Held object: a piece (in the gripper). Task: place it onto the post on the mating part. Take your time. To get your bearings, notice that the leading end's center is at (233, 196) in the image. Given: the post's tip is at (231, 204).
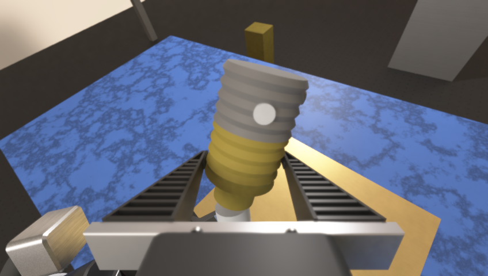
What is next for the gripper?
Tilt the piece's rear end 19° to the left and 7° away from the viewer, pivoting on its leading end. Shift the piece 2.5 mm to the left and 1.8 mm toward the viewer. Then slide it straight on.
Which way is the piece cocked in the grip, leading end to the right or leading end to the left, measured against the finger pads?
left
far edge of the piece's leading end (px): (232, 183)
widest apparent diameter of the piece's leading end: 40 px
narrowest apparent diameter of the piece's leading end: 27 px
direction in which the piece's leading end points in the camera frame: [-0.23, 0.89, 0.40]
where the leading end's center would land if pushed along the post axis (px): (234, 202)
